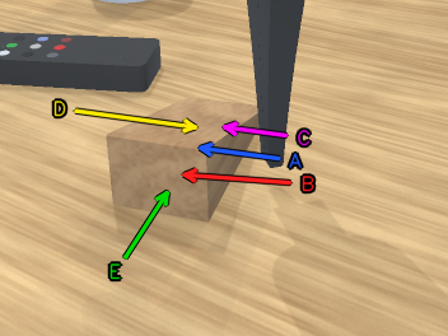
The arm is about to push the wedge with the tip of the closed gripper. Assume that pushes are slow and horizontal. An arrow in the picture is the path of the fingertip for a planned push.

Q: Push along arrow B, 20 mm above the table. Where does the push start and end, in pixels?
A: From [289, 182] to [184, 174]

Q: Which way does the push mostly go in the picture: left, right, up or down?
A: left

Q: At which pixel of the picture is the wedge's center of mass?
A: [186, 147]

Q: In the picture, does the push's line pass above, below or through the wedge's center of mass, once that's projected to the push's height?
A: Below it

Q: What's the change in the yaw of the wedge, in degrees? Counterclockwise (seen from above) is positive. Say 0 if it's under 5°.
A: -15
